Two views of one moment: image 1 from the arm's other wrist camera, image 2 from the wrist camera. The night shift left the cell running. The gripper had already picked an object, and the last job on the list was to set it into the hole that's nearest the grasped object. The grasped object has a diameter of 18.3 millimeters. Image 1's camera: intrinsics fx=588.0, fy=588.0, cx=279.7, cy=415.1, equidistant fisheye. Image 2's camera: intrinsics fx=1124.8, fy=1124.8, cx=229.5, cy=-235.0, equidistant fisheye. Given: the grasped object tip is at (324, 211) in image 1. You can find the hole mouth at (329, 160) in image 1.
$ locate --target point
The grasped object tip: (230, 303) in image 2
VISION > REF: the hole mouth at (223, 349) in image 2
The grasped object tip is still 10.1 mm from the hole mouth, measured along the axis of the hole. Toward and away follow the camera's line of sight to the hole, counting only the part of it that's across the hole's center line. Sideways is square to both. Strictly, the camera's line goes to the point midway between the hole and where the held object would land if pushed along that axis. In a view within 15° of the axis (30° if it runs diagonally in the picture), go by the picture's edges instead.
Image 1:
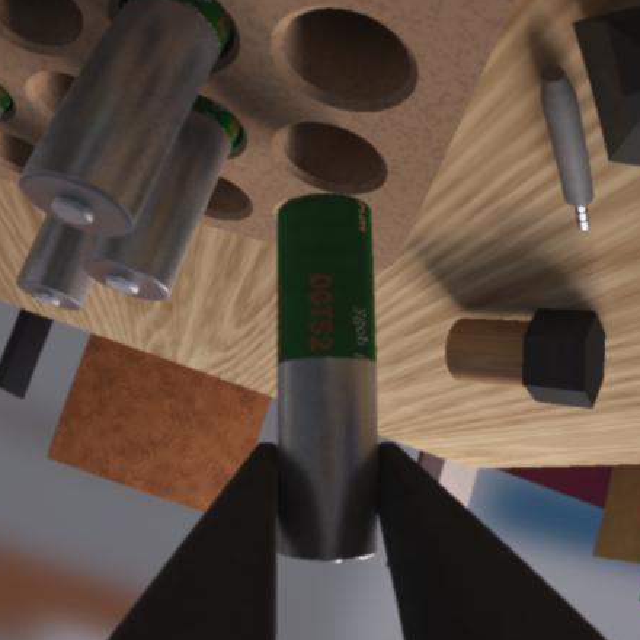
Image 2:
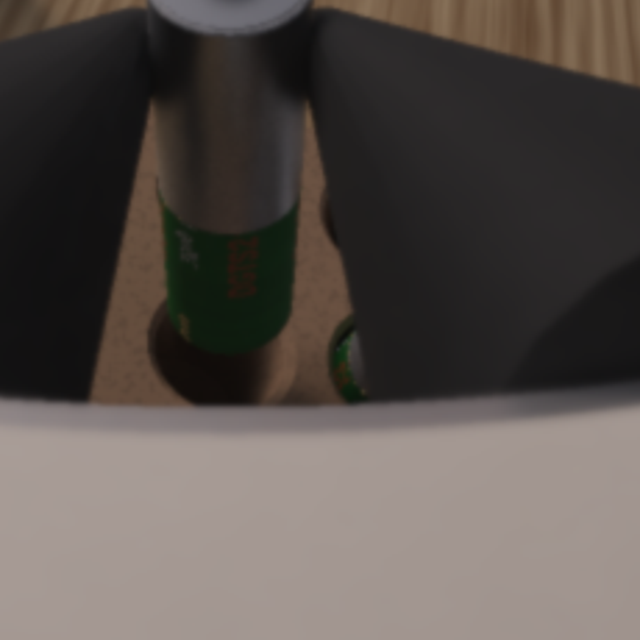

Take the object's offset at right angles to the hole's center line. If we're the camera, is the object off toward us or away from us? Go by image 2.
away from us
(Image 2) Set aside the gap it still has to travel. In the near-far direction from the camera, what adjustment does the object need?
Move it nearer the camera.
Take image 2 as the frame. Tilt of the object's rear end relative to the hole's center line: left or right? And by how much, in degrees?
left, 17.8 degrees
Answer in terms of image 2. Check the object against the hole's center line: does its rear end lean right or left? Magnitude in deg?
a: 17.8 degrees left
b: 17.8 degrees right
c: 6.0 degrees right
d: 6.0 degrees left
a
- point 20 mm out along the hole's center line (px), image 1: (299, 244)
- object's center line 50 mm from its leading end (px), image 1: (327, 471)
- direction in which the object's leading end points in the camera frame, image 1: [0.00, -1.00, 0.07]
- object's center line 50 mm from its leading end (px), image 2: (230, 72)
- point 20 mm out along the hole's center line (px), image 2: (266, 293)
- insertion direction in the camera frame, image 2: [-0.31, 0.78, 0.55]
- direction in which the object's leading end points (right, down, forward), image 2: [0.00, 0.86, 0.50]
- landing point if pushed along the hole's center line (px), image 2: (209, 330)
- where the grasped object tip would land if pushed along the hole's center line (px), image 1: (338, 171)
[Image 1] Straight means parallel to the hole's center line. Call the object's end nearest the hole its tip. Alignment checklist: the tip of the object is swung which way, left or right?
left
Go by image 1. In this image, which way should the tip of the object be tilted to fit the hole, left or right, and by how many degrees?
Right, 18.1 degrees
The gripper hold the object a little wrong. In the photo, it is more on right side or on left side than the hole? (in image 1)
Right side
